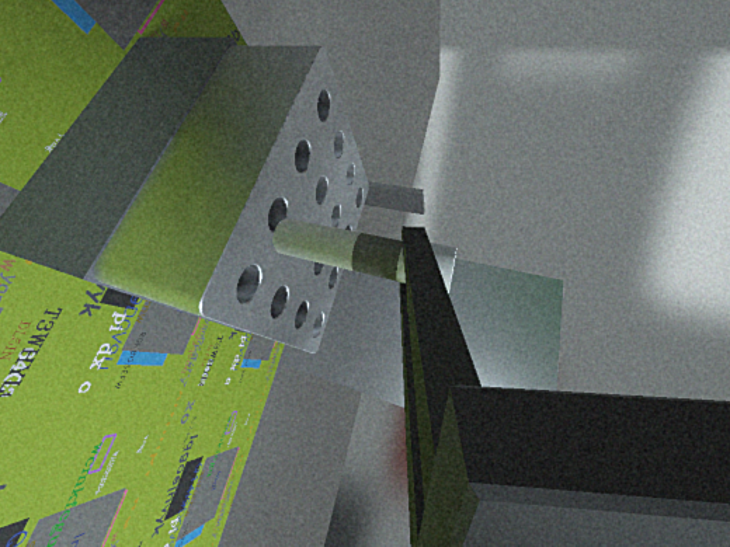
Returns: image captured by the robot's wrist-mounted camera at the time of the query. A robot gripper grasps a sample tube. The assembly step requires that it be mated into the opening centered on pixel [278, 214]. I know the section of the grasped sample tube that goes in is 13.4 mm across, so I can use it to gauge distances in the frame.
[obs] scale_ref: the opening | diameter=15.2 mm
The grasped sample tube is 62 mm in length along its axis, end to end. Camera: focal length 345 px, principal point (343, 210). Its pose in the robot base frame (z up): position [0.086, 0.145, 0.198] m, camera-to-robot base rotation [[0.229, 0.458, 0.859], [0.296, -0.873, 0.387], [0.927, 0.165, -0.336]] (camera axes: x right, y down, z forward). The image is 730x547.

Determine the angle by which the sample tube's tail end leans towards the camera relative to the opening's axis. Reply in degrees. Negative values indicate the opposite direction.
0
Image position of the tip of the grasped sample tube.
(281, 235)
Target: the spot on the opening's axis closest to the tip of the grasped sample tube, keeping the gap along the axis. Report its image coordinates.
(301, 219)
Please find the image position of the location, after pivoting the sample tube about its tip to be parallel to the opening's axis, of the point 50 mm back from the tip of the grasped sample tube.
(414, 264)
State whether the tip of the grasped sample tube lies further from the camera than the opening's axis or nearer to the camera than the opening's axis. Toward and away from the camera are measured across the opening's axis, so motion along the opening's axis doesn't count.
nearer
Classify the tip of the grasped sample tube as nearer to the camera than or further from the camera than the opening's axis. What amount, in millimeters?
nearer, 13.7 mm
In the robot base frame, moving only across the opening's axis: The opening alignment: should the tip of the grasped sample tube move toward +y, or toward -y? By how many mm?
+y, 11.8 mm
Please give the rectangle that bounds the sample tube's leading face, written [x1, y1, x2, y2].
[273, 219, 290, 251]
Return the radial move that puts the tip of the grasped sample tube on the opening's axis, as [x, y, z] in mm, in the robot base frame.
[10.4, 11.8, 0.0]
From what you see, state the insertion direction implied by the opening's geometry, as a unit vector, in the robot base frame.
[0.00, 0.00, -1.00]
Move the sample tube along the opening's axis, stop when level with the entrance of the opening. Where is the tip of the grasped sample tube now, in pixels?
(256, 229)
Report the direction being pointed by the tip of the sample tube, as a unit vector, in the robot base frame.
[0.00, 0.00, -1.00]
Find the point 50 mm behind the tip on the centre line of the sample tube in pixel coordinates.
(414, 264)
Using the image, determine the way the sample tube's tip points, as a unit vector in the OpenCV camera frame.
[-0.93, -0.17, 0.34]
